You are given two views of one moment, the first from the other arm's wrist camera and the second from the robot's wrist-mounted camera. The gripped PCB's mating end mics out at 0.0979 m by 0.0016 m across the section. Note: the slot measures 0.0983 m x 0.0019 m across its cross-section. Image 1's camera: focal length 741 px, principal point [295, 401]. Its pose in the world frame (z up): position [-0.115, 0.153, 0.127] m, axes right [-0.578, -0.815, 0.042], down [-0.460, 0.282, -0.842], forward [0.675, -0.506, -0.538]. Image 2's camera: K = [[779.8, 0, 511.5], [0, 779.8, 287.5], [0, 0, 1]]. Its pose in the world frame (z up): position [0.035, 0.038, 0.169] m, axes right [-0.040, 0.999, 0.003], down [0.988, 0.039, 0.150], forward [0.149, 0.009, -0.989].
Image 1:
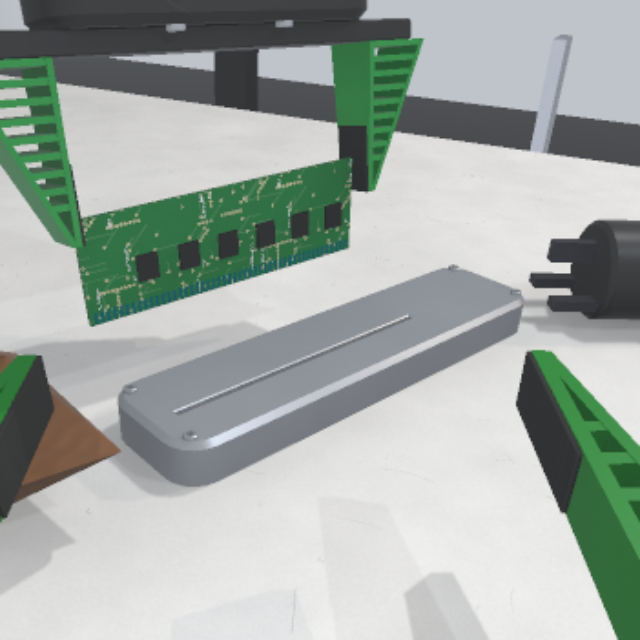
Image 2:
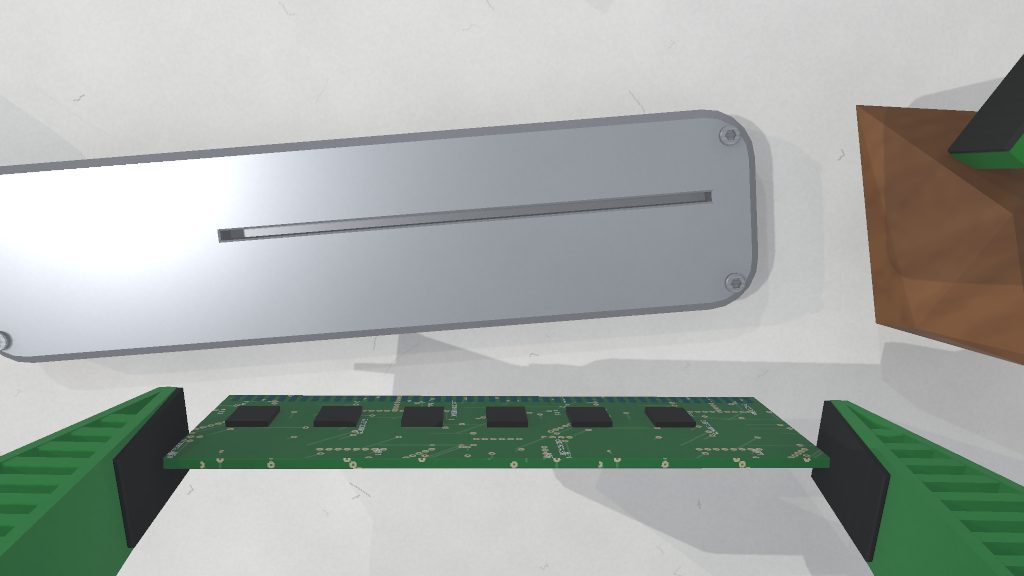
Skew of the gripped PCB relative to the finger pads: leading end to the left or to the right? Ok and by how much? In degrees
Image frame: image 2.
Left, 3°
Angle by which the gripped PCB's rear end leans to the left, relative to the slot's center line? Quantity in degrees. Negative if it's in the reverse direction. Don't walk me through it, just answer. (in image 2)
-3
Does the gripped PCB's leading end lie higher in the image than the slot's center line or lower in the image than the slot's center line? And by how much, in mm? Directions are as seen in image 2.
Lower, 33.4 mm
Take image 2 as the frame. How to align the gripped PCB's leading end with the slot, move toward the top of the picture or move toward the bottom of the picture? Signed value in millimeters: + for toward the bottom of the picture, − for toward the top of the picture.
-33.4
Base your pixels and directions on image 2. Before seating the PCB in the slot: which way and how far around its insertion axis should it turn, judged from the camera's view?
counterclockwise 6°
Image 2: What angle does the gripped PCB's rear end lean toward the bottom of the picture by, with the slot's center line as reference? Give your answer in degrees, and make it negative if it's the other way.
0
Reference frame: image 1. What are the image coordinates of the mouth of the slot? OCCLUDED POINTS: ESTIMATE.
[308, 358]
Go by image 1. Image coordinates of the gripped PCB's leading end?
[231, 283]
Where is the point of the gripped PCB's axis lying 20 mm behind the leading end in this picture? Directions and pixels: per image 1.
[228, 224]
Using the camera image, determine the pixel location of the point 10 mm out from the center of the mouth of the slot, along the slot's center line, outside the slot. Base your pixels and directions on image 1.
[309, 329]
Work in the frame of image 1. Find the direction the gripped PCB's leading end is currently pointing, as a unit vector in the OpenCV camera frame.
[0.00, 0.82, 0.57]
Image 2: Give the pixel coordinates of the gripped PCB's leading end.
[496, 399]
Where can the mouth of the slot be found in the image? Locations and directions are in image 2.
[465, 216]
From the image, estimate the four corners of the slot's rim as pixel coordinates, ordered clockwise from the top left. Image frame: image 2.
[230, 230], [700, 192], [701, 202], [231, 239]
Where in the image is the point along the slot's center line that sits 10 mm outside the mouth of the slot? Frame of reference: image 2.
[462, 219]
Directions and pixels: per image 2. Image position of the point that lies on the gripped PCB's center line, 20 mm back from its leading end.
[501, 435]
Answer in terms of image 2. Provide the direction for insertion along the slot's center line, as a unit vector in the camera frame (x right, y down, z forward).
[0.00, -0.15, 0.99]
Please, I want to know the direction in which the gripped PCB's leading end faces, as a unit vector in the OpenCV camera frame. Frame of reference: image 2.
[-0.06, -0.15, 0.99]
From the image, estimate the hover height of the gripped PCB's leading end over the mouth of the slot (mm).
14.4 mm
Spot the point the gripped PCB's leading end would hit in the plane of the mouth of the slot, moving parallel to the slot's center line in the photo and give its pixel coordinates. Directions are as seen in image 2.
[497, 379]
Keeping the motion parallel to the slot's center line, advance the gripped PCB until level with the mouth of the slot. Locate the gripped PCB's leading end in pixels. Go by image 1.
[231, 322]
